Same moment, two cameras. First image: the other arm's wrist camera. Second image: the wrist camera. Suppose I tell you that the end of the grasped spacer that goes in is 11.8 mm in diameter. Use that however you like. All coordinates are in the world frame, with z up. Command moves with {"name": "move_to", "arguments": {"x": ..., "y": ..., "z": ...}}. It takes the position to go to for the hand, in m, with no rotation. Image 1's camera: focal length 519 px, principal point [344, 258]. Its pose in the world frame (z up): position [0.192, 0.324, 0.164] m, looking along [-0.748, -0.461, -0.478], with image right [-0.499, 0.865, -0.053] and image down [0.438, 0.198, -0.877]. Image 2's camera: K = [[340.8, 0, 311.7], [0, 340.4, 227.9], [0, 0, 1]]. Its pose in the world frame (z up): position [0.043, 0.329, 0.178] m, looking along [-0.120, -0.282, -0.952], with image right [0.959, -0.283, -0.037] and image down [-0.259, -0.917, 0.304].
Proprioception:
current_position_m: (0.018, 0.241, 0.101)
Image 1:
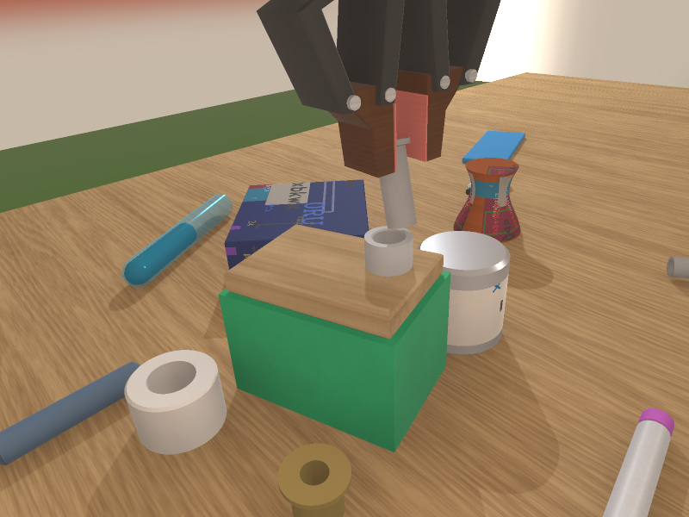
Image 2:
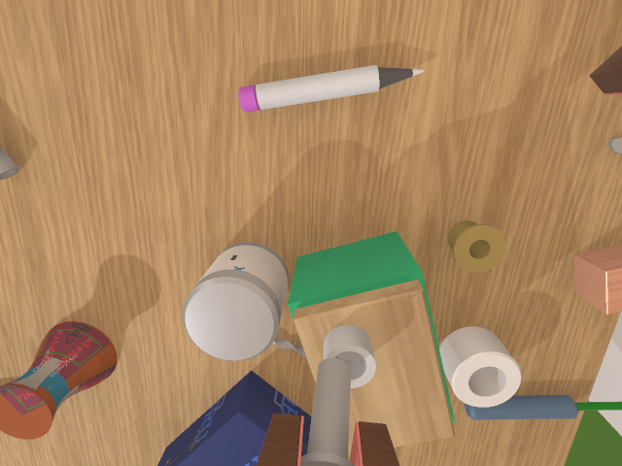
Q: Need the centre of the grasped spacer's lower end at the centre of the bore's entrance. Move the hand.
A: {"name": "move_to", "arguments": {"x": 0.023, "y": 0.237, "z": 0.098}}
